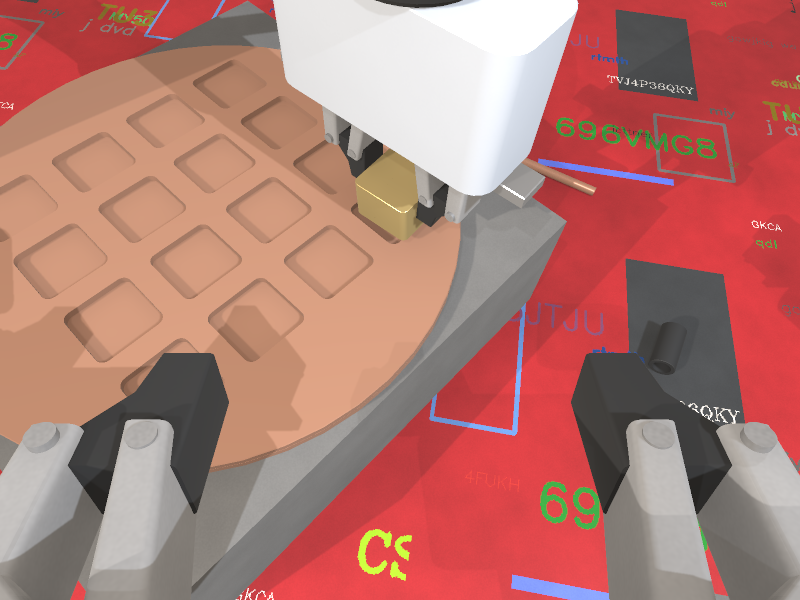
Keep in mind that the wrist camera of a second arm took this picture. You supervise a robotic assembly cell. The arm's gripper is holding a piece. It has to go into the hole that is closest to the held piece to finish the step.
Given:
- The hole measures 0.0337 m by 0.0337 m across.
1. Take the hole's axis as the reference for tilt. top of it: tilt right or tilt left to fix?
right
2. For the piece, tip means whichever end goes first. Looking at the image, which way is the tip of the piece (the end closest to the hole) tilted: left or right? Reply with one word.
right
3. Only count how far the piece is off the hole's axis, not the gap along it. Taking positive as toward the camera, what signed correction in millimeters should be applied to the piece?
-2.8 mm
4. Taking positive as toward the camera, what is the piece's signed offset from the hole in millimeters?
+2.8 mm
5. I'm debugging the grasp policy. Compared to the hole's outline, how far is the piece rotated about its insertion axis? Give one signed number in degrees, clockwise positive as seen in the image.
-4°
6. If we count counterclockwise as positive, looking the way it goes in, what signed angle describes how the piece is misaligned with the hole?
4°
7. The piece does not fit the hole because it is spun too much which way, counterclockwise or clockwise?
counterclockwise
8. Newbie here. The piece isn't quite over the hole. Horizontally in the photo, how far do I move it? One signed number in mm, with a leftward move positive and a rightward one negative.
+3.5 mm
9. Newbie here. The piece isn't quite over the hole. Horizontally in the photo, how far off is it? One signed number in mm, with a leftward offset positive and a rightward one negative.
-3.5 mm
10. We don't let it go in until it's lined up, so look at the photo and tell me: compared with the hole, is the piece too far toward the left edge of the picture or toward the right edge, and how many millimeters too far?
Toward the right edge, 3.5 mm
